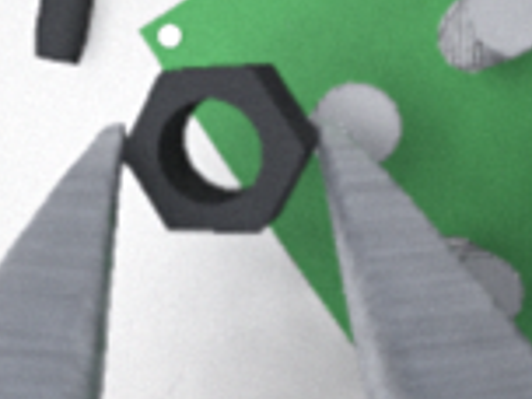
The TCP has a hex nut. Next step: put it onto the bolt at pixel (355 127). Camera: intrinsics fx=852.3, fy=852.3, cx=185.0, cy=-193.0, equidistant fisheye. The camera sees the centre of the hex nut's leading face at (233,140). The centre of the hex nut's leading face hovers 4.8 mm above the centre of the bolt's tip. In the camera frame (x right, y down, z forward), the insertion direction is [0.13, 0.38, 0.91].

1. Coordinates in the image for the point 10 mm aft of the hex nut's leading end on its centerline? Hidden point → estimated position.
(215,149)
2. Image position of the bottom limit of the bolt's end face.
(356,168)
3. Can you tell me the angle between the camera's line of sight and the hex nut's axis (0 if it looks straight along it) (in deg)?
18°
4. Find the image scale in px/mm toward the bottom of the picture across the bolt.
5.8
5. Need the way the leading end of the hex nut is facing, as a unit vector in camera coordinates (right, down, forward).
[0.34, 0.23, 0.91]
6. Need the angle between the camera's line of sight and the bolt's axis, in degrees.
4°
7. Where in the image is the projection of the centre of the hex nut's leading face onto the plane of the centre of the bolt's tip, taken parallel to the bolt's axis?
(236,140)
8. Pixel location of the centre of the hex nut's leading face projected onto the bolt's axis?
(357,126)
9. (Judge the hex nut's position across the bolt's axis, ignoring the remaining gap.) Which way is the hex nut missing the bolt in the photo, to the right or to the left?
It's missing it to the left.
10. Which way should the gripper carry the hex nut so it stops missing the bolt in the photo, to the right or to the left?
It should carry it to the right.
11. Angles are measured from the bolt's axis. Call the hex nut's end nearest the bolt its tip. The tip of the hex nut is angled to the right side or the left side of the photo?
It is angled to the right side.
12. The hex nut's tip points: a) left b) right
b
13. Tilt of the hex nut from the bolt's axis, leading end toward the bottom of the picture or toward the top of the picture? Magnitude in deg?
Up, 8°
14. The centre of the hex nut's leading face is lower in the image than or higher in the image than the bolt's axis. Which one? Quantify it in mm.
Lower, 1.6 mm
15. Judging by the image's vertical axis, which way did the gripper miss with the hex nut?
Down
